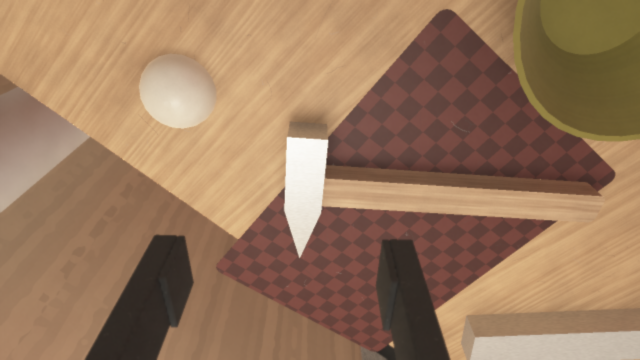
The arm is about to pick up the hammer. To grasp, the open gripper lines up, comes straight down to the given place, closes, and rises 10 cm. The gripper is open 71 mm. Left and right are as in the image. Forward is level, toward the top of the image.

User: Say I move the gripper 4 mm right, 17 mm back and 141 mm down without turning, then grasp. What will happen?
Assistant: It's held firmly, and lifts cleanly.

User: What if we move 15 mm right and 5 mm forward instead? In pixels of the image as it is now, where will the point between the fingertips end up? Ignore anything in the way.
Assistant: (323, 251)

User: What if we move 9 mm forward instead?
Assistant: (283, 242)

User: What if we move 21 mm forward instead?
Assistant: (281, 216)

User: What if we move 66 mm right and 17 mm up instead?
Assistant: (475, 295)
